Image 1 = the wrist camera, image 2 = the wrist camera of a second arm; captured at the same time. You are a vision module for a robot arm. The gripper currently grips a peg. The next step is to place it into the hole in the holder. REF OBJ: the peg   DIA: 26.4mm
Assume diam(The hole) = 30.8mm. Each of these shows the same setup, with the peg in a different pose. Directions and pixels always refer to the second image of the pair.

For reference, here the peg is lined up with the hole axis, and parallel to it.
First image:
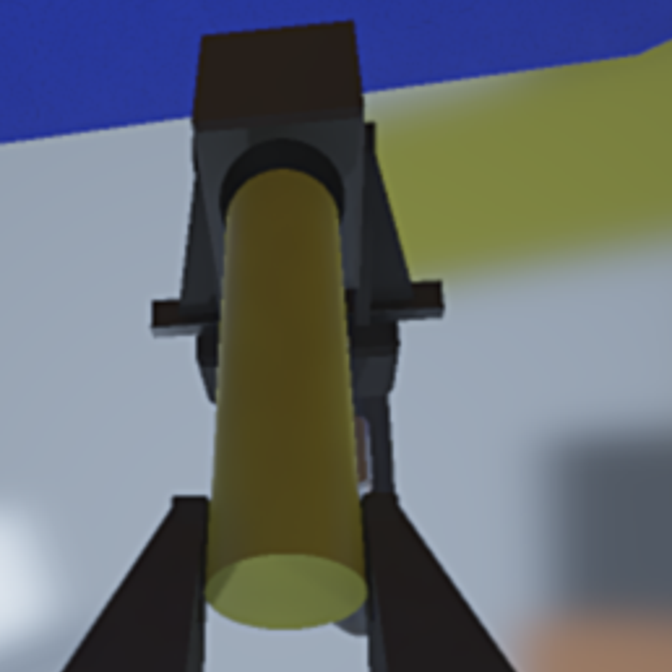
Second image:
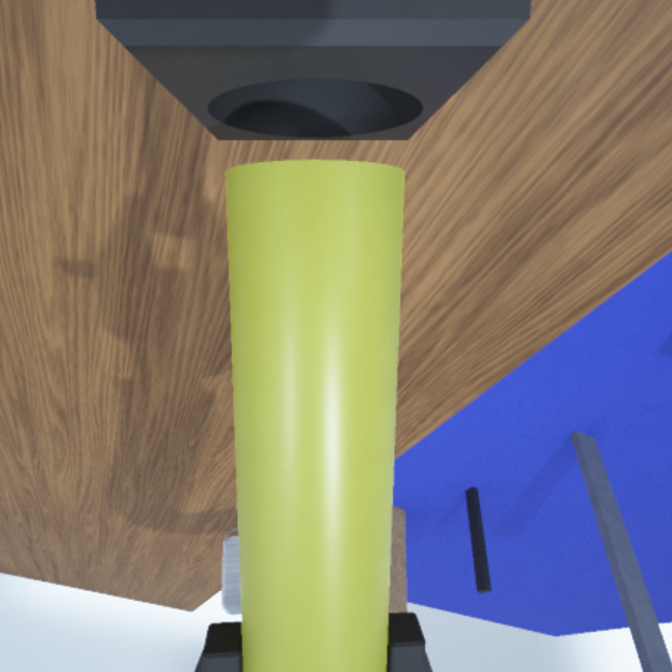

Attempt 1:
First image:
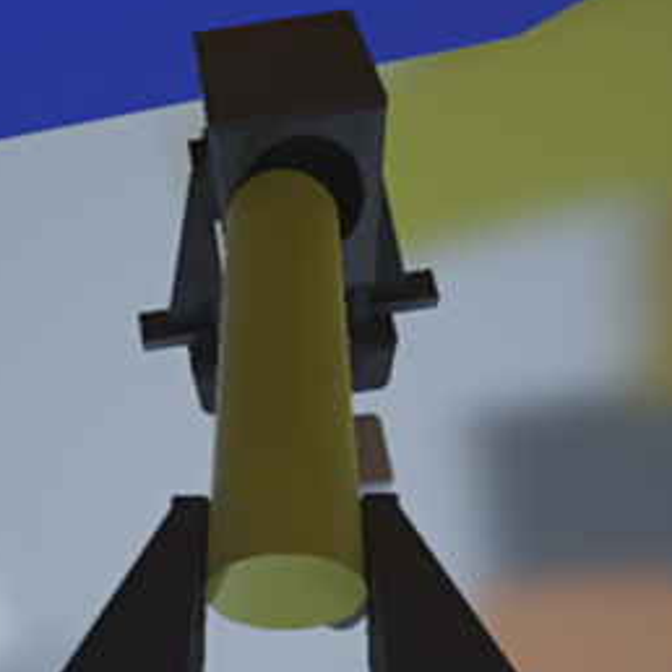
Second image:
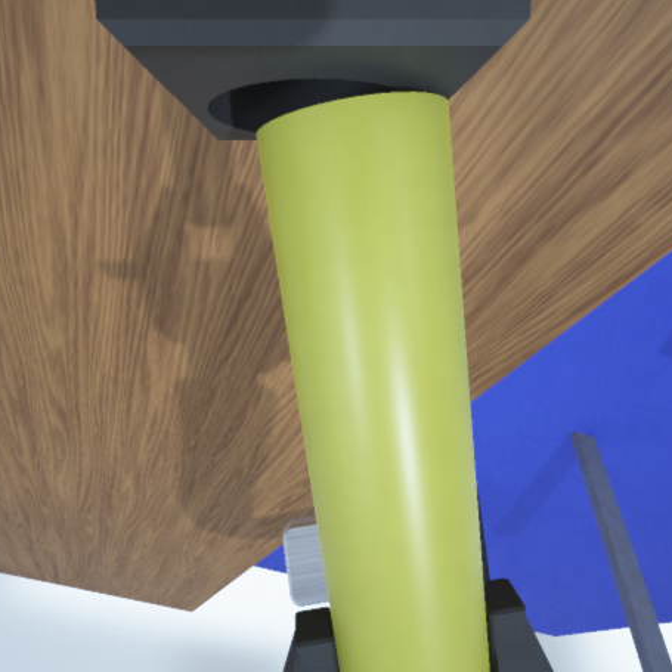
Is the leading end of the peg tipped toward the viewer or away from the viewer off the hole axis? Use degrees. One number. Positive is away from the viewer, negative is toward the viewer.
-1

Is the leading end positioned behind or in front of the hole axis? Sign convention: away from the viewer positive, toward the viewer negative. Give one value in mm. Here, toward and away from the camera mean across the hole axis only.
-3

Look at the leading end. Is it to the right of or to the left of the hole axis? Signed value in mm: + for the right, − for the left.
5
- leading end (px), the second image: [349, 123]
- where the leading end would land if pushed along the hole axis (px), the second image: [350, 108]

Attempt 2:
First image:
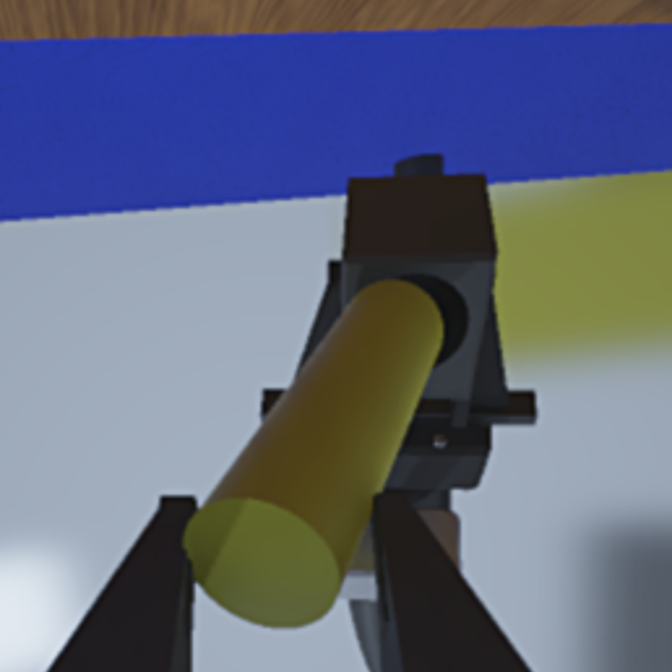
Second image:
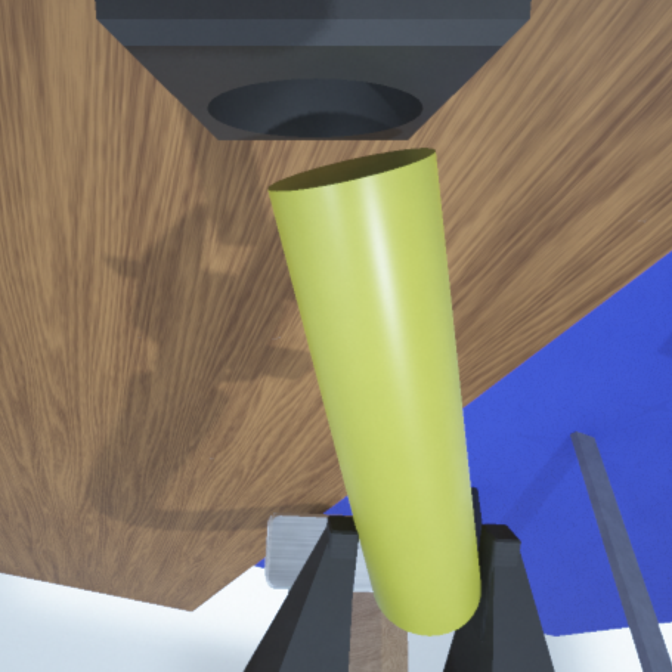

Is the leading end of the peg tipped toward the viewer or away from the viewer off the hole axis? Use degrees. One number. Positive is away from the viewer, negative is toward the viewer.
-14

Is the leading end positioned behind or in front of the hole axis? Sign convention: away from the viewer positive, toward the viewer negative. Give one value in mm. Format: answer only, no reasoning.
4

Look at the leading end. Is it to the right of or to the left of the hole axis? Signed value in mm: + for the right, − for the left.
5
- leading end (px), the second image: [349, 168]
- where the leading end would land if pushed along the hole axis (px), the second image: [349, 120]

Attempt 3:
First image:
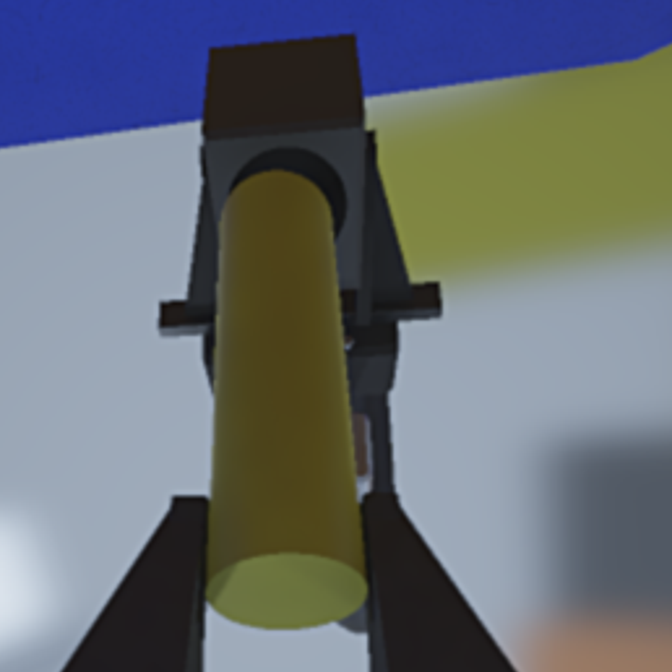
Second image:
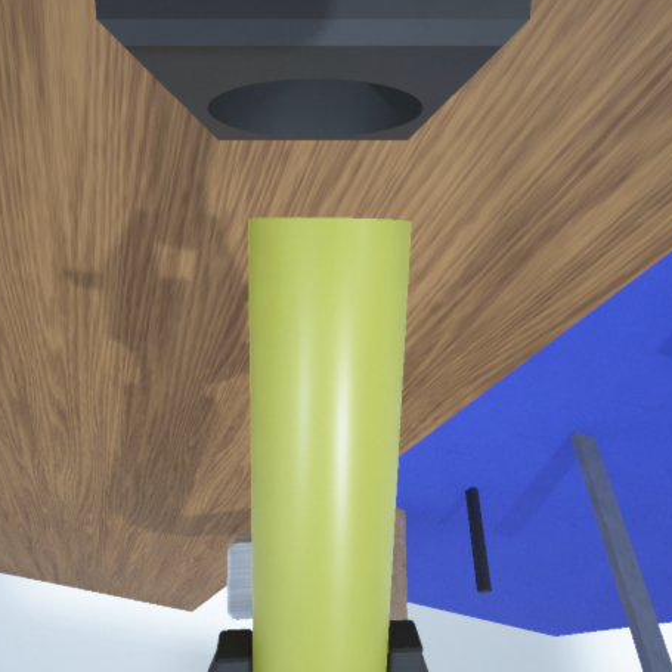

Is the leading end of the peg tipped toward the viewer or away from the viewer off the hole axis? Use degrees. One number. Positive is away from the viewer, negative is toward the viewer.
0

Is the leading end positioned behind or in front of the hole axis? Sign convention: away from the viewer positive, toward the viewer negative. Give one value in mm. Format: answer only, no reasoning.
5

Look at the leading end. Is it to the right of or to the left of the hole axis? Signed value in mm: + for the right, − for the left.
2
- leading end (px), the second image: [329, 220]
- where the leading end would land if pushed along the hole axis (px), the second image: [330, 123]
